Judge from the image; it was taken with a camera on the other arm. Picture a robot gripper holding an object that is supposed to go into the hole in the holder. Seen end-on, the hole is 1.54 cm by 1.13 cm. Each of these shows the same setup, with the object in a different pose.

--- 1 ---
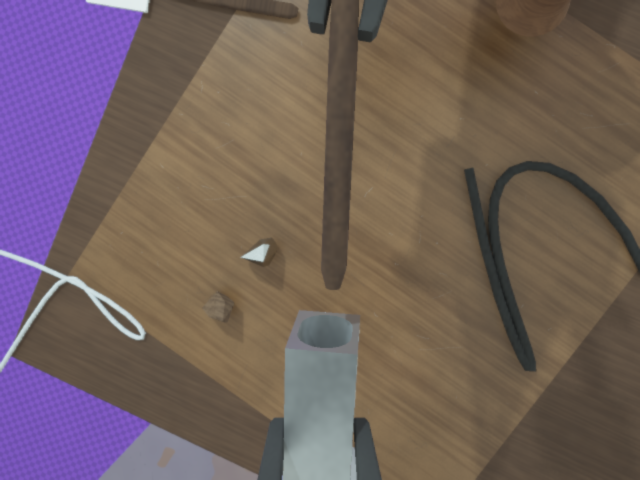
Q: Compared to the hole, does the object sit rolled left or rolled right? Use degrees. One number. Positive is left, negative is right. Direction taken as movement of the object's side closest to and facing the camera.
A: 0
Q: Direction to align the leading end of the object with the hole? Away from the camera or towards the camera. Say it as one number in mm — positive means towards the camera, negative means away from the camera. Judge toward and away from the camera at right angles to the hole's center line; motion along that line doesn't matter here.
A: -1.0
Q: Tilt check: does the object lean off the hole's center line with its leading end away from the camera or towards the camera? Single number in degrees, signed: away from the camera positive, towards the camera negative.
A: 0
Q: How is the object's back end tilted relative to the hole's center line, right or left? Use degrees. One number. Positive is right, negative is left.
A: 0
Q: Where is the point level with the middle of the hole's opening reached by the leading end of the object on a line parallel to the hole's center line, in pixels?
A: (331, 332)
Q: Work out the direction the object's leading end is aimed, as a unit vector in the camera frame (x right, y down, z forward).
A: [-0.03, 0.96, 0.27]

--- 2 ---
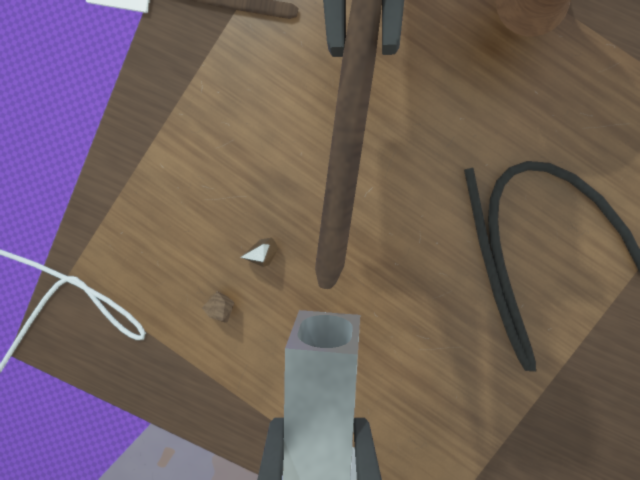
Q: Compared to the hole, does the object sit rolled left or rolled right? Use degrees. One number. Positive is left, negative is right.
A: 15
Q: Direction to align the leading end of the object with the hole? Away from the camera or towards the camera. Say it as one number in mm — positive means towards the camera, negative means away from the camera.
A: 5.2
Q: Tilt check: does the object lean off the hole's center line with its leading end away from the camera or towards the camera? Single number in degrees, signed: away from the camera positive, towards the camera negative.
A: 2
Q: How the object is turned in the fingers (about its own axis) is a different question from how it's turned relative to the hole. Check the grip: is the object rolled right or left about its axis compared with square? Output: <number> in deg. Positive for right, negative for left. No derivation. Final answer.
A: -15
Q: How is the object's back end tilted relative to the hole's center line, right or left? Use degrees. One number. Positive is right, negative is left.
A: 5
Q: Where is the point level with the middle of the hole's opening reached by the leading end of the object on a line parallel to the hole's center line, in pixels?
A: (326, 319)
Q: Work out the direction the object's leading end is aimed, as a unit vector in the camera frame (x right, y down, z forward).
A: [-0.12, 0.94, 0.31]

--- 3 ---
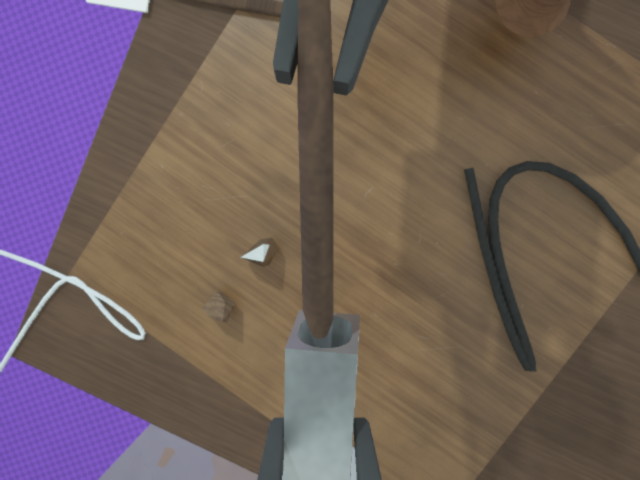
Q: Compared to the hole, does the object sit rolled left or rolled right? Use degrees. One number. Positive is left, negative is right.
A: -24
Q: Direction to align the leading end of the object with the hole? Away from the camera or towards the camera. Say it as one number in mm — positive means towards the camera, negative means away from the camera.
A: -5.0
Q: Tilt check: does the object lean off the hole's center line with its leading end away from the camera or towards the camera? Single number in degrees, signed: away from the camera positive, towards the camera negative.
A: 4
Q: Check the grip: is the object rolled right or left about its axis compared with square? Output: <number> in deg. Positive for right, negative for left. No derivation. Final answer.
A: 25
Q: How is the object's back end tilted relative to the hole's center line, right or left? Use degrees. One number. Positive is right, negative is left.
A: -2
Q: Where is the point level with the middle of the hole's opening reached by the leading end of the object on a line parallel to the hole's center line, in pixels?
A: (317, 341)
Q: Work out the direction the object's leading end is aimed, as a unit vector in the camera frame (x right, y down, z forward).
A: [0.01, 0.94, 0.35]

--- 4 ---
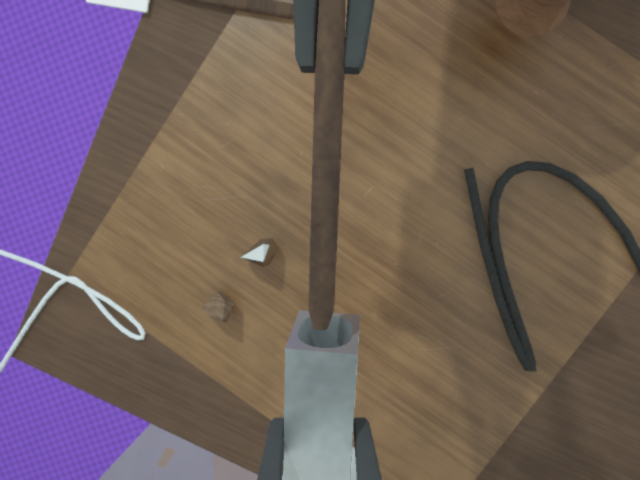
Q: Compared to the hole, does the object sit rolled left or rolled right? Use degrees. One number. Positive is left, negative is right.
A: -3
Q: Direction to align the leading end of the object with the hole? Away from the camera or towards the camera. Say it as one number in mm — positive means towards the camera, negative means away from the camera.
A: -5.8
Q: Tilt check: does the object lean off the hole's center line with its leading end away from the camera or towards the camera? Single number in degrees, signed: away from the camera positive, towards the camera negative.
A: 0
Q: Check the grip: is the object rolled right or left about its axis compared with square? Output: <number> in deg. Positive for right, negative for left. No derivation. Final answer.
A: 3
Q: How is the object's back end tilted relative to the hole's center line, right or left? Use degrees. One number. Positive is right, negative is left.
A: 0
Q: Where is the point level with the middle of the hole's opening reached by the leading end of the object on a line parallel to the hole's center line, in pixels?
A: (320, 343)
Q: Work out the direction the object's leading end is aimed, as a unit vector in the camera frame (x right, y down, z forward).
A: [-0.03, 0.96, 0.28]

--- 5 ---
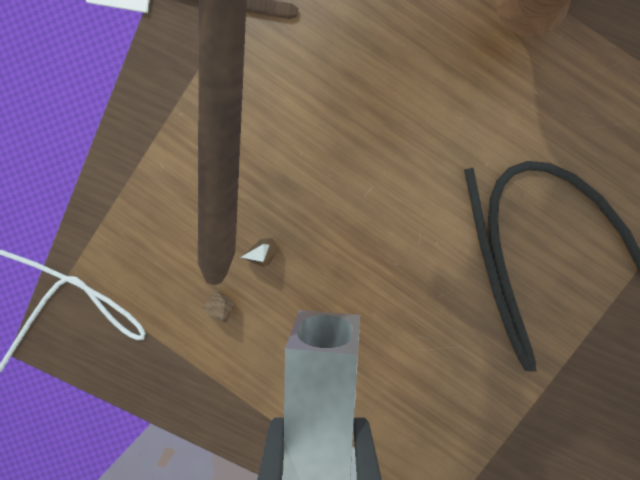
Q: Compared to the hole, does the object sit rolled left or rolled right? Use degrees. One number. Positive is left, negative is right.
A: 2
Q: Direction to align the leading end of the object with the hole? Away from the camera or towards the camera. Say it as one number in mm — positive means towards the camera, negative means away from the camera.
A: -12.2
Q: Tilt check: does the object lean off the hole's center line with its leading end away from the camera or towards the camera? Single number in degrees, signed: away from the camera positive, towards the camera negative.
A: 12
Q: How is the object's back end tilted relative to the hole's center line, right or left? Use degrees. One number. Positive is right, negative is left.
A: 4
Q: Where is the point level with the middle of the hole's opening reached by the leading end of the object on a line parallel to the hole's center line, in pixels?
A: (218, 361)
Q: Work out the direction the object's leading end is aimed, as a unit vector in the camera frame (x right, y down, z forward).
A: [-0.12, 0.88, 0.46]

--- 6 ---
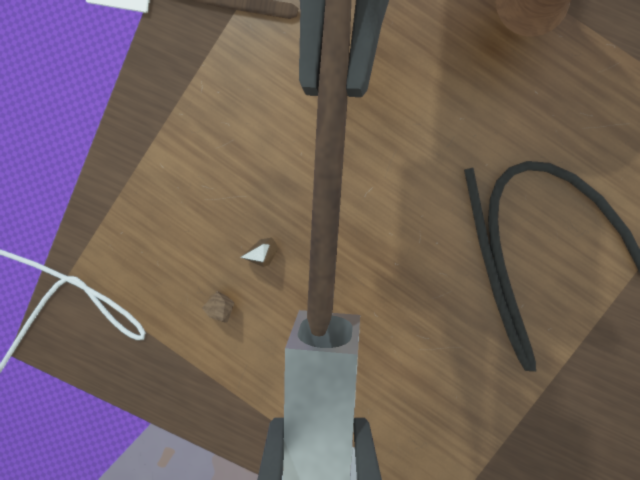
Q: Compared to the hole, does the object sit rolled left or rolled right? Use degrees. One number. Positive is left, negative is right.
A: 0
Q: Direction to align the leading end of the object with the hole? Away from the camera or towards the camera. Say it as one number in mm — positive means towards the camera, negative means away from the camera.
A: -1.4
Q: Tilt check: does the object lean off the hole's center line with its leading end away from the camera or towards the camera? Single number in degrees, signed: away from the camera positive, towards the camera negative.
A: 4
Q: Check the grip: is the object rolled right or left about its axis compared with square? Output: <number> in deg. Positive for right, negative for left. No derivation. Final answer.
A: 6
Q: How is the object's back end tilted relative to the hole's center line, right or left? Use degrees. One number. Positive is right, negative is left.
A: 1
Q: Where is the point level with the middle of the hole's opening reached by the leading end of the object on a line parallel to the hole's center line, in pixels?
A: (319, 333)
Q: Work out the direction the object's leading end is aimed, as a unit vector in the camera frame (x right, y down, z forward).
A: [-0.05, 0.94, 0.34]

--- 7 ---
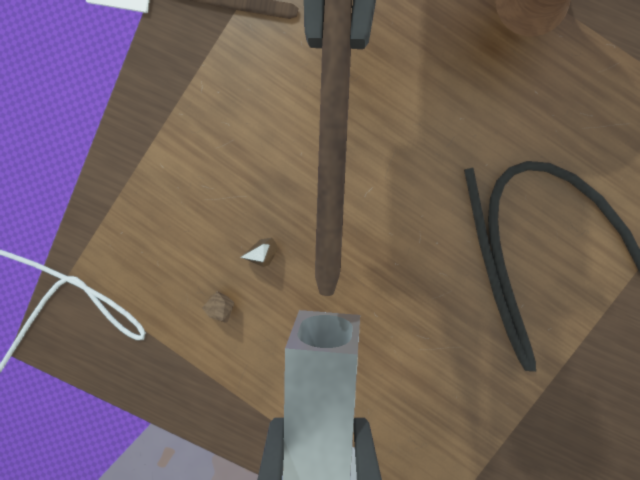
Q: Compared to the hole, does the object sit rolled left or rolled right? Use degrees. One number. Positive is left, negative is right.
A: 0
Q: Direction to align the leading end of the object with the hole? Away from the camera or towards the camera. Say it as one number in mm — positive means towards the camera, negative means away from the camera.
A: 0.0
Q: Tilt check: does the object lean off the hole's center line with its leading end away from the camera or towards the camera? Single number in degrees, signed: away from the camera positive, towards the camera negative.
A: 0
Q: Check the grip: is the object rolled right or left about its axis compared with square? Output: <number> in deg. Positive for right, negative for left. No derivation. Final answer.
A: 0
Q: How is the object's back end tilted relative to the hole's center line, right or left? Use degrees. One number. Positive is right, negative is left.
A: 0
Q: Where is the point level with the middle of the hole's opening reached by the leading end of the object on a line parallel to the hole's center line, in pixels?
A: (325, 330)
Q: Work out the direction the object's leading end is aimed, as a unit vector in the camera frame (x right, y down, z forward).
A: [-0.03, 0.96, 0.27]

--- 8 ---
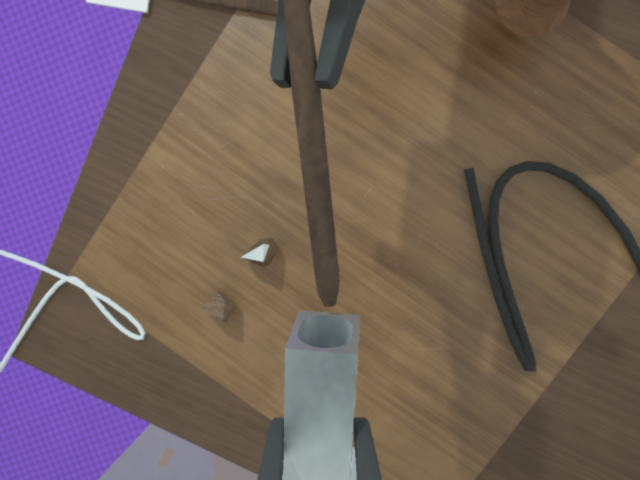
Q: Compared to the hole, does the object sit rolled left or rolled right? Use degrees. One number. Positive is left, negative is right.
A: -1
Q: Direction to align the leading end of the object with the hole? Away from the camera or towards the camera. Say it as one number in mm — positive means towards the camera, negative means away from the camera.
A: 8.8
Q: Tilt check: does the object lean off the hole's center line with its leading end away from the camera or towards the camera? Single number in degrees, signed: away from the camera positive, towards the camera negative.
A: 9
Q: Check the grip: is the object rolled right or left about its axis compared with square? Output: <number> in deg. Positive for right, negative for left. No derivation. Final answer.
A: 20
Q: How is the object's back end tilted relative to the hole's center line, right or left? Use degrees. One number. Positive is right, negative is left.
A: -8
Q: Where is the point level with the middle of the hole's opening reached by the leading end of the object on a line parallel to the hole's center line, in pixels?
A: (329, 313)
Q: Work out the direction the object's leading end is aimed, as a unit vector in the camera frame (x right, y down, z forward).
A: [0.11, 0.91, 0.41]
